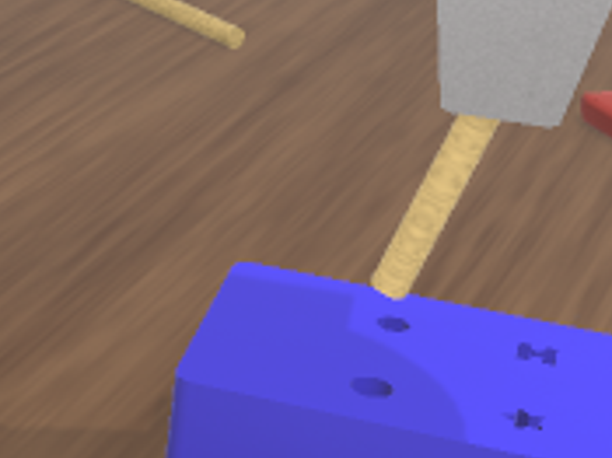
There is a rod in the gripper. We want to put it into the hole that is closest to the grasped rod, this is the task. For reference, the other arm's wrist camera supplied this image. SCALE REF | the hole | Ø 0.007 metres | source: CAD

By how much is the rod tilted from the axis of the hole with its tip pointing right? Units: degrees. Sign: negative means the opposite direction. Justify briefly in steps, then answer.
Tip at (387, 288)
30 mm back along its center line: (473, 128)
If it were straight, that would be at (416, 113)
The difference has a component of 59.2 px right
At about 6.65 px/mm, that's 59.2 / 6.65 = 8.9 mm
Its back end leans asin(8.9 / 30) = 17° that way, so its tip points left
Final answer: -17
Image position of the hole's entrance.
(371, 387)
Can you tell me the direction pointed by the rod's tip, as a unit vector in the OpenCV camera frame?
[-0.37, 0.85, 0.38]
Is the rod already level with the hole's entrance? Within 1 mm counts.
No
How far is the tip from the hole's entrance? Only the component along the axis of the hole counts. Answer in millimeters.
18.2 mm
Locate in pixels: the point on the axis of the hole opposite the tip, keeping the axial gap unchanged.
(387, 286)
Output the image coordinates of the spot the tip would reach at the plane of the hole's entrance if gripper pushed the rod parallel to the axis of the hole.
(371, 389)
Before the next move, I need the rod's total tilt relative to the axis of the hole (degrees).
17°
